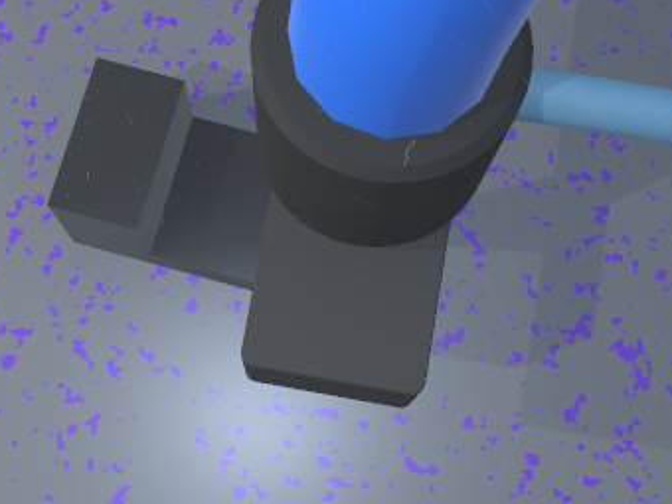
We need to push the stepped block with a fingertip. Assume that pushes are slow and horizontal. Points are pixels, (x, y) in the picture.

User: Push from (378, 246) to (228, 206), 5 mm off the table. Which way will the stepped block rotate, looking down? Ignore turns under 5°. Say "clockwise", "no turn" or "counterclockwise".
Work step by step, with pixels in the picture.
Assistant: In the picture, it goes mostly left.
The center of mass is at (158, 177). Projected to the push's height, it's at (163, 189).
The push's line passes through the center of mass.
Pushing left, through the center of mass, slides it with almost no turn.
Answer: no turn
